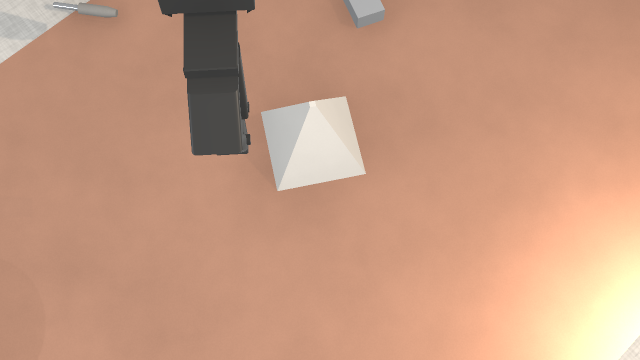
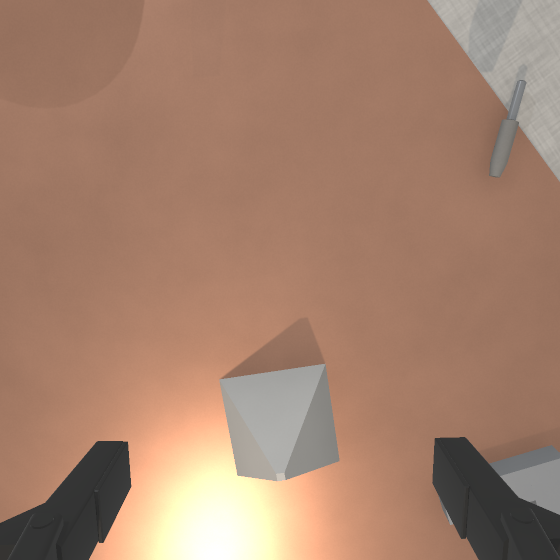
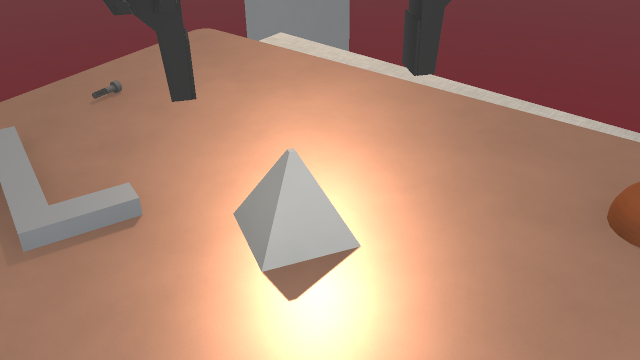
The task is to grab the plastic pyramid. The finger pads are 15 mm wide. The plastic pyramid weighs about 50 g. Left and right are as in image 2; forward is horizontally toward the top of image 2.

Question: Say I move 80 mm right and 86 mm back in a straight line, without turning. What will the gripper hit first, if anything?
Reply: Nothing
